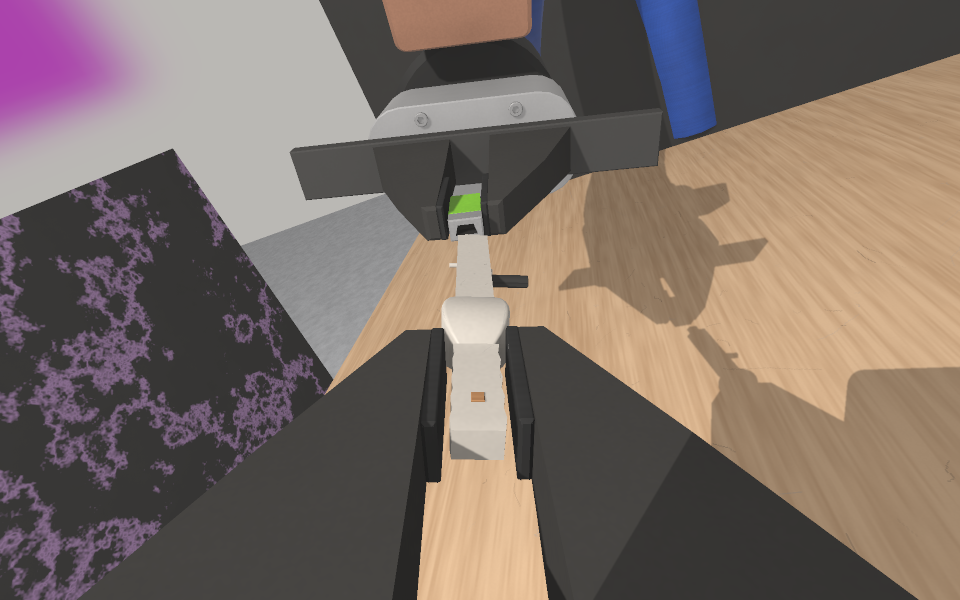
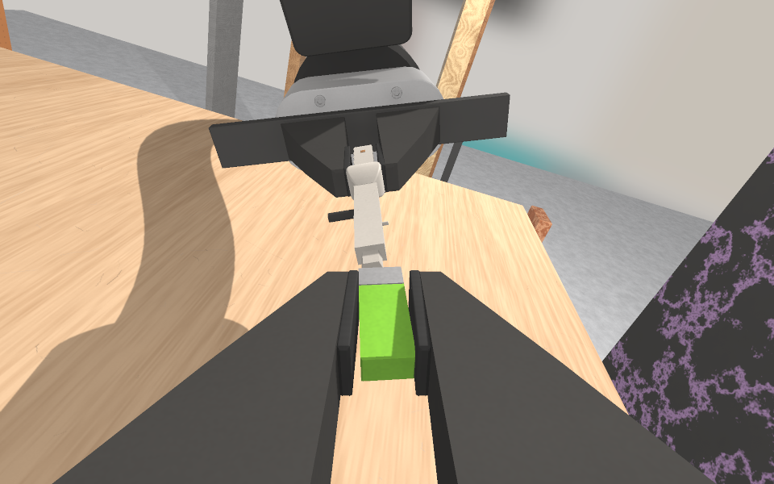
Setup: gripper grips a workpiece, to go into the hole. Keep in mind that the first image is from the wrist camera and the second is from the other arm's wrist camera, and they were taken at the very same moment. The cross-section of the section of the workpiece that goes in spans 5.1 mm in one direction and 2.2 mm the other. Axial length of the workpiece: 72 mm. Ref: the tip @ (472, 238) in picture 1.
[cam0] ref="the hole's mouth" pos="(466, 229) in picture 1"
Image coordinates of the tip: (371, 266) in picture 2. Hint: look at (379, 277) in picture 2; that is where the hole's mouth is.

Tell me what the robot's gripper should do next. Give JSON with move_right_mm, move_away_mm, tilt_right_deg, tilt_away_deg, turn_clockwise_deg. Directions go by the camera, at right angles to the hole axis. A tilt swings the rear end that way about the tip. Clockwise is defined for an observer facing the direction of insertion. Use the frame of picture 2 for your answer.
{"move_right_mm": 1.5, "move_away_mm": -0.7, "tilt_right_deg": 0, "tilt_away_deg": 0, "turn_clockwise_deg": -9}
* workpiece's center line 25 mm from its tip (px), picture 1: (473, 279)
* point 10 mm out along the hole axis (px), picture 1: (466, 243)
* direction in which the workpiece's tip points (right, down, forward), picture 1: [-0.02, -0.45, 0.89]
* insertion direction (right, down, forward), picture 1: [-0.02, -0.45, 0.89]
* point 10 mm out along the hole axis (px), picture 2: (377, 250)
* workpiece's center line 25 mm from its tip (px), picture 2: (367, 212)
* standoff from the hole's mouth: 5.0 mm
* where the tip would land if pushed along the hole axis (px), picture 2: (372, 280)
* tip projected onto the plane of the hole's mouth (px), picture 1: (472, 231)
